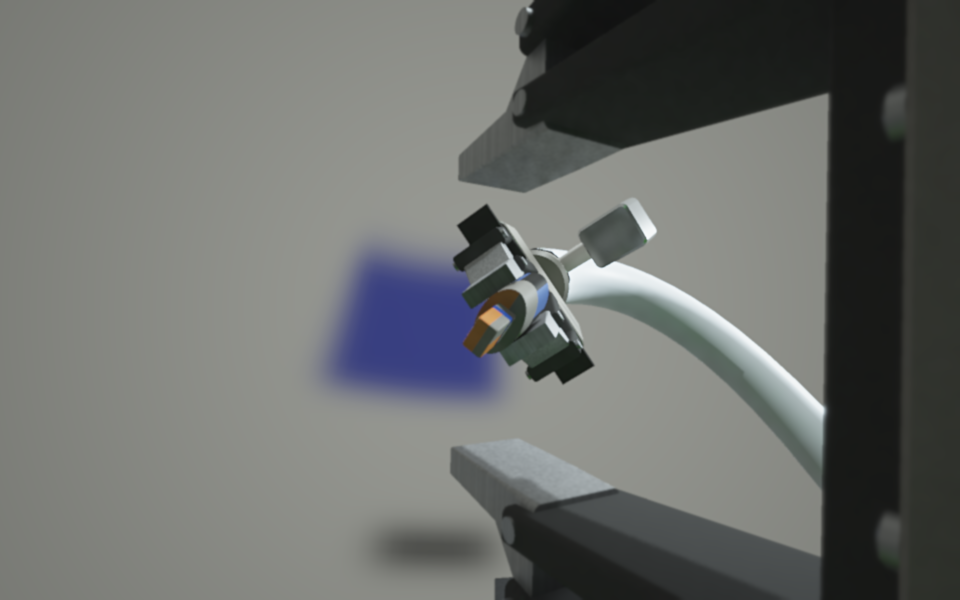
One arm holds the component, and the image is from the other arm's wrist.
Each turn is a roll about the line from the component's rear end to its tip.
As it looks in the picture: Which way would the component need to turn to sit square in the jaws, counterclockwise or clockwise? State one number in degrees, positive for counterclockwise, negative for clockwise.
-21
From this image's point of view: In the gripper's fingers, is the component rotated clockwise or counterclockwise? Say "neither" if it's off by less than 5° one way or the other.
counterclockwise
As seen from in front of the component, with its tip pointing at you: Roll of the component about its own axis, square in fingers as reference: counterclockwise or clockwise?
counterclockwise
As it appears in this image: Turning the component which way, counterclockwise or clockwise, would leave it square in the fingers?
clockwise
